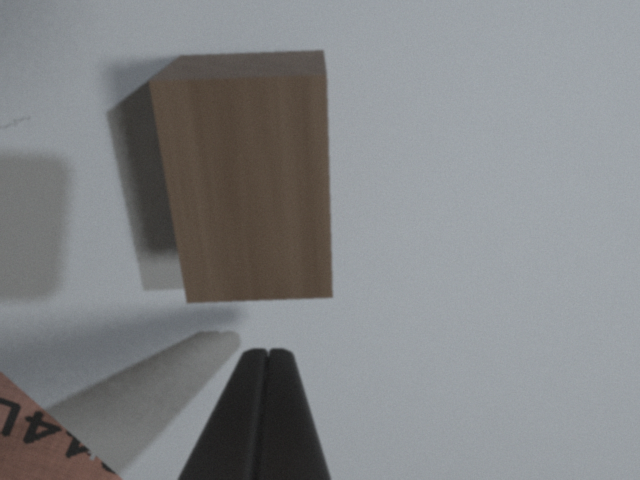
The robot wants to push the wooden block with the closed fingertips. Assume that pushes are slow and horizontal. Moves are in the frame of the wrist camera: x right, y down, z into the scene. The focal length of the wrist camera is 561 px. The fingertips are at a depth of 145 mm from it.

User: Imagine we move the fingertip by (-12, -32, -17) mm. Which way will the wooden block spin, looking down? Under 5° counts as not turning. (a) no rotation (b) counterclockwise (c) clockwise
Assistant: c

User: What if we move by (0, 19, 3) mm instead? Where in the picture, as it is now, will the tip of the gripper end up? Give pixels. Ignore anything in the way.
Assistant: (269, 425)

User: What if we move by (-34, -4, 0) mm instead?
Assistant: (136, 339)
